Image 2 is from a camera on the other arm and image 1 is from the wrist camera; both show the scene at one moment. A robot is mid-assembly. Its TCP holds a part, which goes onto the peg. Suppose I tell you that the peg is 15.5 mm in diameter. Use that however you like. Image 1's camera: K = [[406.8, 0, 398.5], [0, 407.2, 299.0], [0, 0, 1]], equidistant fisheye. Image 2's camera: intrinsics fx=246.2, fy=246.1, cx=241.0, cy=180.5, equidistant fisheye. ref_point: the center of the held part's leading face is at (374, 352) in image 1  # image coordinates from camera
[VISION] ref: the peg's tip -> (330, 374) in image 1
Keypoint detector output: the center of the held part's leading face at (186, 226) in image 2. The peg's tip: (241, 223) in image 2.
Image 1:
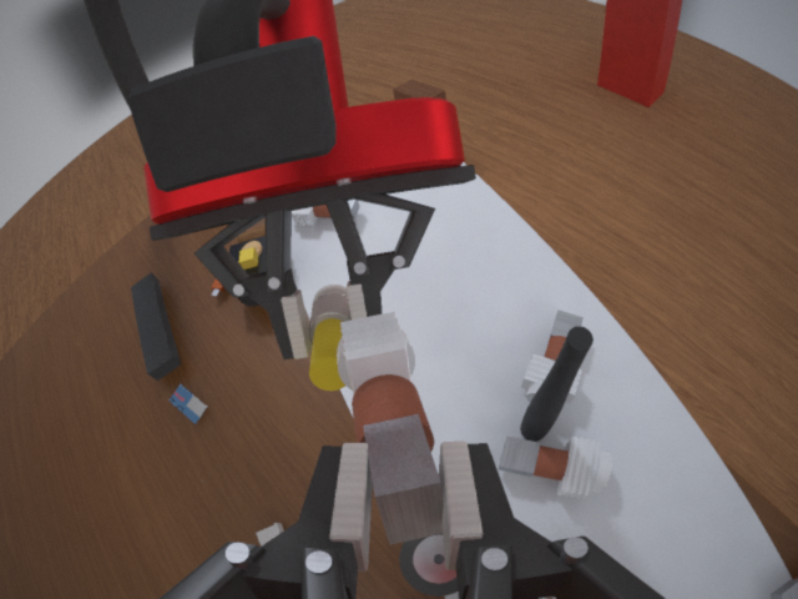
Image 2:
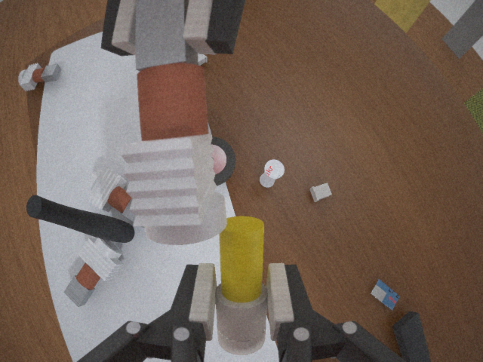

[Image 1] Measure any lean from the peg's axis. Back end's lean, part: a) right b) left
a
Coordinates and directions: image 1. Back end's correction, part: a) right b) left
b
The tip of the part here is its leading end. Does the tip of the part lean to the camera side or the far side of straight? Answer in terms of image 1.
It leans to the far side, by 2°.
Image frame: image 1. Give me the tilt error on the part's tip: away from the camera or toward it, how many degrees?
Away from the camera, 2°
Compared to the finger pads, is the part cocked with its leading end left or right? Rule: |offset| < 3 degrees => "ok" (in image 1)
left
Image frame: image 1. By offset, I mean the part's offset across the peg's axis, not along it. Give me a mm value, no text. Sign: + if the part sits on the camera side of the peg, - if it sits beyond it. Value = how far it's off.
10.6
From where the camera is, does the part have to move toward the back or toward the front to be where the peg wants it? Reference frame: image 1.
back
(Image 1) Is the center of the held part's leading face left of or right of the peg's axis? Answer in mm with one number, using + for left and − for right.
-15.8
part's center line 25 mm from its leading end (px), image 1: (384, 396)
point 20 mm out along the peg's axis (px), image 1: (328, 411)
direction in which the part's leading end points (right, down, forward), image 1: [-0.17, -0.41, 0.90]
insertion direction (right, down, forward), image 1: [-0.11, -0.44, 0.89]
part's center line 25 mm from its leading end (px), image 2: (176, 146)
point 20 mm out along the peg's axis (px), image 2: (241, 165)
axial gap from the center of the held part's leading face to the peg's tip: 1.9 mm
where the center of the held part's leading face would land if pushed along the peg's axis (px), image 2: (186, 231)
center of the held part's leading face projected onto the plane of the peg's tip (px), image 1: (373, 349)
